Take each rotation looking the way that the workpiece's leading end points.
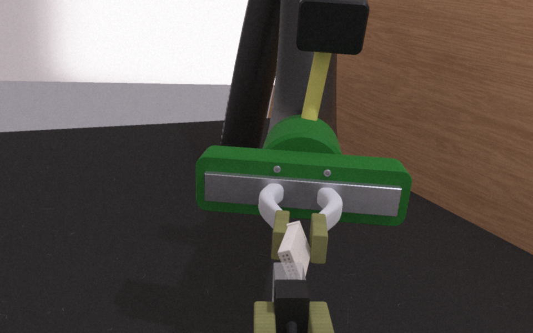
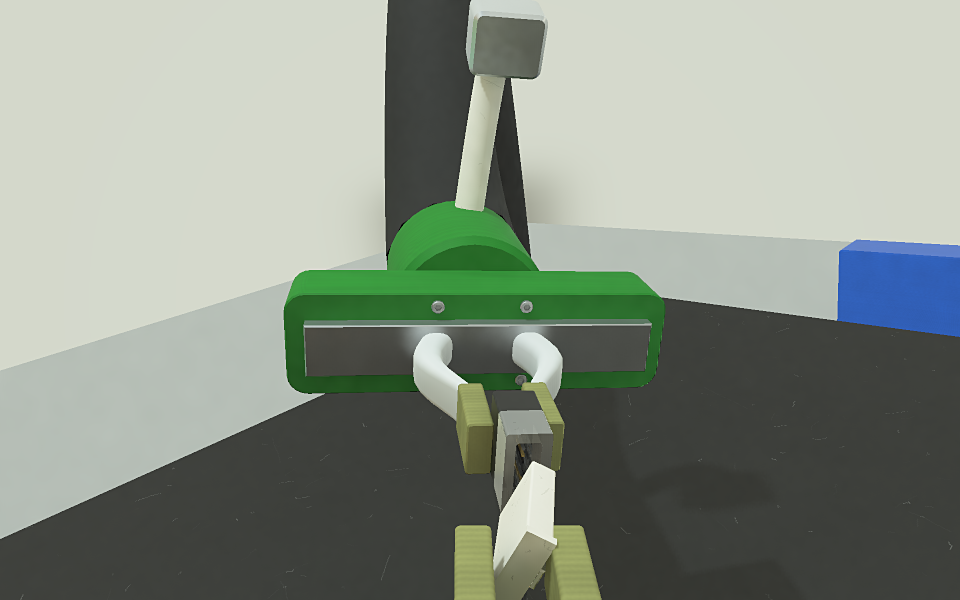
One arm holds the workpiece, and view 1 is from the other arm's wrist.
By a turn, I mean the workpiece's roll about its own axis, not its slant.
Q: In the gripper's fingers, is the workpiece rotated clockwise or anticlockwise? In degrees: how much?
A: clockwise, 24.5°

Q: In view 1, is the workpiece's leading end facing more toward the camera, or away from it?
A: toward
